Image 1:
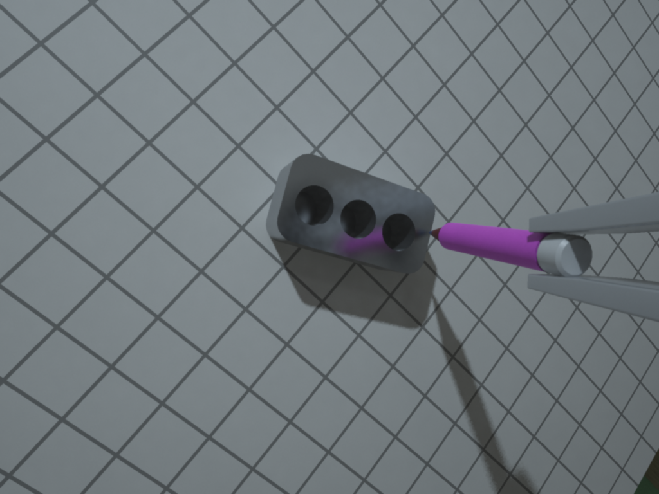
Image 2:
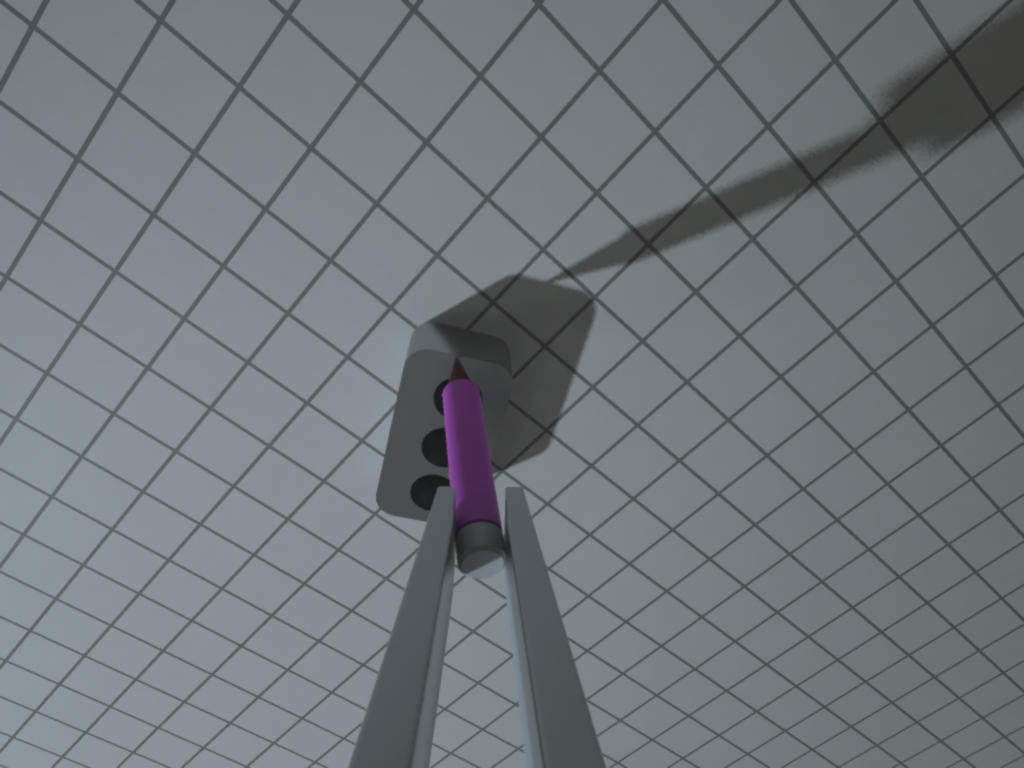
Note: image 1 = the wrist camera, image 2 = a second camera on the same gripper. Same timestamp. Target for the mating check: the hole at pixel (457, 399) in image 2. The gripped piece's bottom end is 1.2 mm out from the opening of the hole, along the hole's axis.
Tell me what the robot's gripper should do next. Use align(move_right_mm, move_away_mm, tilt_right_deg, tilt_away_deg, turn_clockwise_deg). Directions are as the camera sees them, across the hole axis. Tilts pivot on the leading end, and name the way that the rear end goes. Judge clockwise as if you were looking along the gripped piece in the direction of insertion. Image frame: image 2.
align(1.5, 16.7, -6, -7, 0)
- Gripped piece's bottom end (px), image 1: [429, 232]
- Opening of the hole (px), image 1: [398, 231]
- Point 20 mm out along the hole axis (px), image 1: [421, 230]
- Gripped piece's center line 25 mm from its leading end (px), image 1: [455, 236]
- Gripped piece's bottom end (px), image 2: [456, 359]
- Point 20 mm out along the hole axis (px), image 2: [456, 426]
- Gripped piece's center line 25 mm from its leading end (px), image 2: [461, 400]
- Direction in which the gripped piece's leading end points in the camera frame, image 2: [-0.14, -0.57, 0.81]
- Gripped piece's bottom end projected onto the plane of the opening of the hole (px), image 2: [456, 358]
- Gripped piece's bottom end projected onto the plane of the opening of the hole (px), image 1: [428, 232]
